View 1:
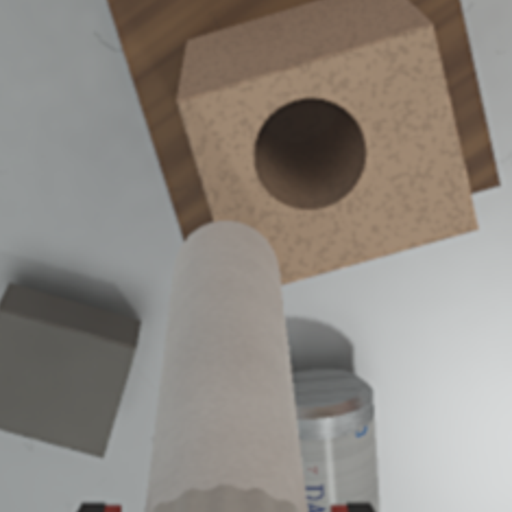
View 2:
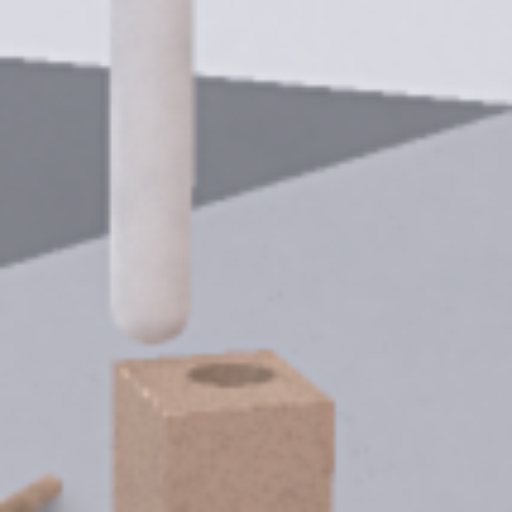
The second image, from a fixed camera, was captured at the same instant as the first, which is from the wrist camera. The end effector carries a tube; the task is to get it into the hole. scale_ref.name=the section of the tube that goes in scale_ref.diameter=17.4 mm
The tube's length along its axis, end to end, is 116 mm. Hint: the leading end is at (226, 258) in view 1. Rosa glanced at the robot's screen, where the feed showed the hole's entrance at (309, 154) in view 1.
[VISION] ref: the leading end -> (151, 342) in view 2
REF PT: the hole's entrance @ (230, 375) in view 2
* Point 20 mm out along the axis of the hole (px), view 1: (317, 185)
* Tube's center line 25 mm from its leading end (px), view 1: (226, 308)
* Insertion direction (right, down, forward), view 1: [0.00, -0.40, 0.92]
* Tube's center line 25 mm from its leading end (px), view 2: (151, 229)
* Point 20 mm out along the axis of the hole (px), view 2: (231, 282)
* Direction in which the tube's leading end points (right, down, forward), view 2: [0.04, 0.96, 0.29]
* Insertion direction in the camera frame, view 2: [0.04, 0.96, 0.29]
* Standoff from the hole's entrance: 3.5 mm
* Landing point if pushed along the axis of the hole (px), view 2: (151, 358)
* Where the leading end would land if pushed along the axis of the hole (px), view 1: (226, 252)

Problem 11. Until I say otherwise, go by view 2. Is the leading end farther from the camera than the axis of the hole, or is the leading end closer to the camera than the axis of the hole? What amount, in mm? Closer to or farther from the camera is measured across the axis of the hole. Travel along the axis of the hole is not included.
14.2 mm farther

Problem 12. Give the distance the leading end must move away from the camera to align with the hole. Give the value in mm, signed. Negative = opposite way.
-14.2
